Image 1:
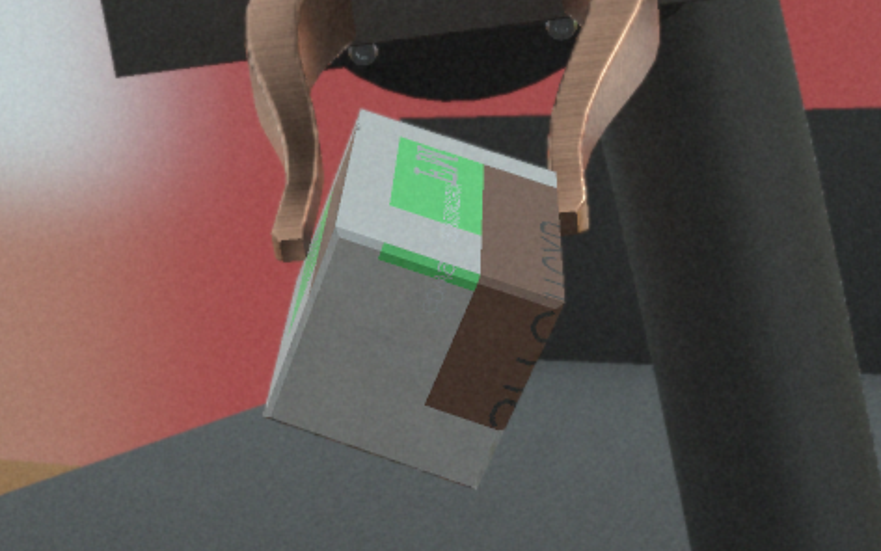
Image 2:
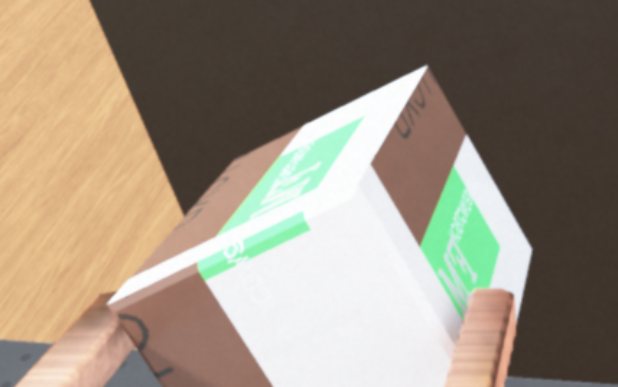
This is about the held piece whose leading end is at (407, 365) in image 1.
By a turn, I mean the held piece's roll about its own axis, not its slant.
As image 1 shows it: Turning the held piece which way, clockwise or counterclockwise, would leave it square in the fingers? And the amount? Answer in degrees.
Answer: Counterclockwise, 27 degrees
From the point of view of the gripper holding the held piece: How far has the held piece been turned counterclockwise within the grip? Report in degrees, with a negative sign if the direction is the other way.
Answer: 27
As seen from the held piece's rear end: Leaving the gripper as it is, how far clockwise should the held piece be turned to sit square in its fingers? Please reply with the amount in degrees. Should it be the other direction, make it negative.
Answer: 27
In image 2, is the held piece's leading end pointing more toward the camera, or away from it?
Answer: Away
